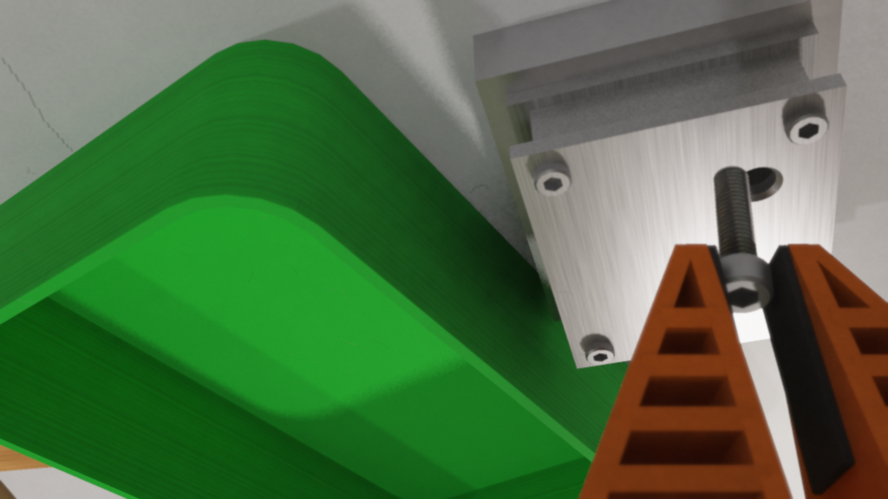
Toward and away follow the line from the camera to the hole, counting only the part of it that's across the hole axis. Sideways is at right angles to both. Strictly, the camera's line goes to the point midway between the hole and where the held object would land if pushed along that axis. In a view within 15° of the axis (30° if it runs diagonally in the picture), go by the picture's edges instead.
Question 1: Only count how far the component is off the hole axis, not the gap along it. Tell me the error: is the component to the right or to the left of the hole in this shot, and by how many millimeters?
To the left, 3.3 millimeters
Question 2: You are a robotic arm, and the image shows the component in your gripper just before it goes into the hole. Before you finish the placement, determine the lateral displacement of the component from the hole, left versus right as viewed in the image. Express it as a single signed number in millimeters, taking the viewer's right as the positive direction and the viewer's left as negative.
-3.3 mm
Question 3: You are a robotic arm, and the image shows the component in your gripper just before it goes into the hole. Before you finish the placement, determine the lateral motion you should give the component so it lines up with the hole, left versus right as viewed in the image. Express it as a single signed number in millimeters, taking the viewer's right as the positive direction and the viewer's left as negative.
+3.3 mm
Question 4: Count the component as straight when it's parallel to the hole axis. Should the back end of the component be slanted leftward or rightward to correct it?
It should be slanted rightward.
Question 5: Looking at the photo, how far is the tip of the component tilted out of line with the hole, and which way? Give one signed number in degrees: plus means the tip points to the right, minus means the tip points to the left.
8°
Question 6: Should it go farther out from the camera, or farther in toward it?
Farther out from the camera, 10.9 mm.
